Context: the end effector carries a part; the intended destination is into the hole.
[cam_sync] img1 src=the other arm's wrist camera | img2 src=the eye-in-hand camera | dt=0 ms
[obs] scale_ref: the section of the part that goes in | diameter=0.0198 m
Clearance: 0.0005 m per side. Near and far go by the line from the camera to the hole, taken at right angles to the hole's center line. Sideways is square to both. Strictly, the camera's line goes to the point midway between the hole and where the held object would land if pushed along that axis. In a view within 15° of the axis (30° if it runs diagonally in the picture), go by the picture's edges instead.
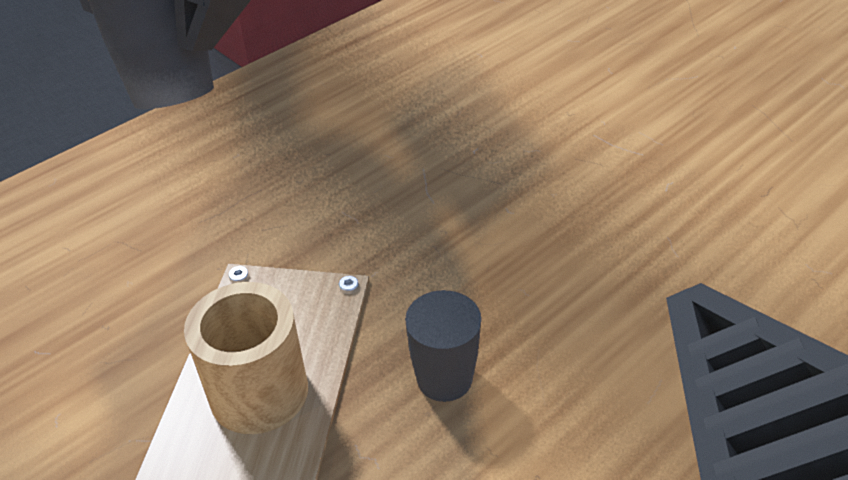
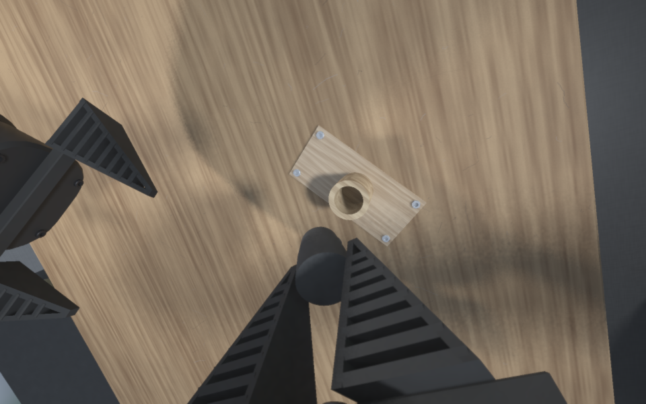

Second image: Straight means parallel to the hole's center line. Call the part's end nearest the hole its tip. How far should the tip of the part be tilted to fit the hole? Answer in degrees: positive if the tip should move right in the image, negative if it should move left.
+21°
